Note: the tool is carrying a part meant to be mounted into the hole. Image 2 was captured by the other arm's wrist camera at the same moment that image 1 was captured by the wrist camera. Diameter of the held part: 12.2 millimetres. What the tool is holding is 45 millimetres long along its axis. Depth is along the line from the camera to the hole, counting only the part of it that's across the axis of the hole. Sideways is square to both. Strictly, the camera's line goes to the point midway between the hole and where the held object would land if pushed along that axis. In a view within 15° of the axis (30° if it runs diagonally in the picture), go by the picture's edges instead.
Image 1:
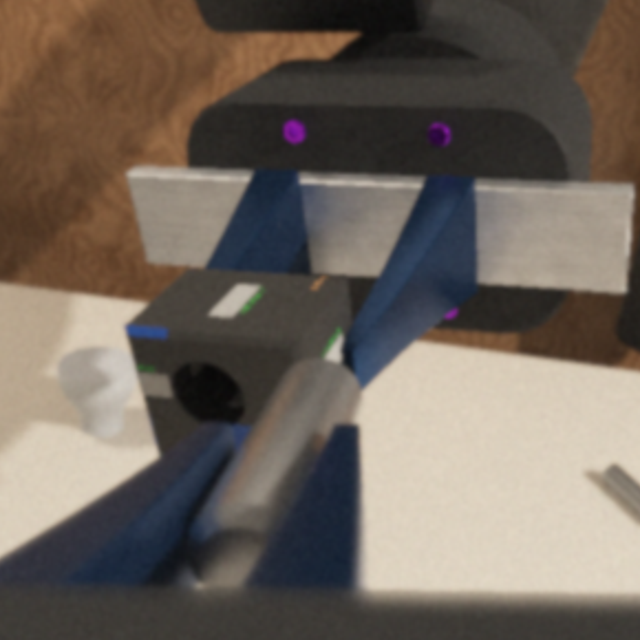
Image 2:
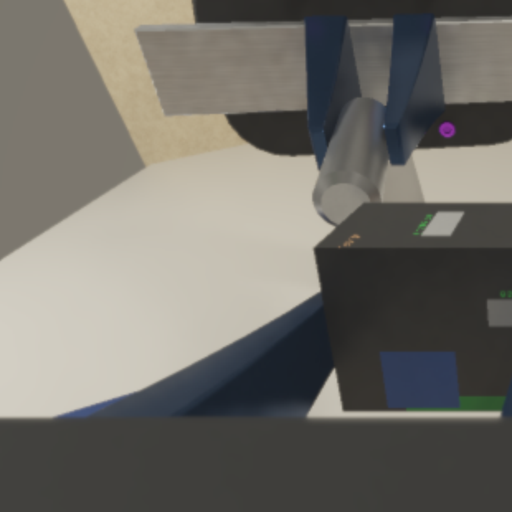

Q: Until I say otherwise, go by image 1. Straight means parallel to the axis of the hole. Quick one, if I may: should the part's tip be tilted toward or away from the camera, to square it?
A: Toward
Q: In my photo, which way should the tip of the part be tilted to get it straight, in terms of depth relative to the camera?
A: Toward the camera
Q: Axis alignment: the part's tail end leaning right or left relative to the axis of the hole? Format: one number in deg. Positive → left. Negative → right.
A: -2.0
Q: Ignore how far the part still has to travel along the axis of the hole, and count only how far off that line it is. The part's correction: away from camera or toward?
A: Away from the camera.
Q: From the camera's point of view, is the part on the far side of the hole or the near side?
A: The near side
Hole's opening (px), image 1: (208,395)
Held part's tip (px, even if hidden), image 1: (322,393)
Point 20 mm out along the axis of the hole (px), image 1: (146,469)
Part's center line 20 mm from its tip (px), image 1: (294,454)
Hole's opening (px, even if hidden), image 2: (470,261)
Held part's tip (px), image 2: (346,205)
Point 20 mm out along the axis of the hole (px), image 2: (486,225)
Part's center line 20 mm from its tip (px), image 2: (357,161)
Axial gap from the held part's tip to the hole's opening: 8 mm
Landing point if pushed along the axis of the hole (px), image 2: (330,218)
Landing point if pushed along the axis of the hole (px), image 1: (340,365)
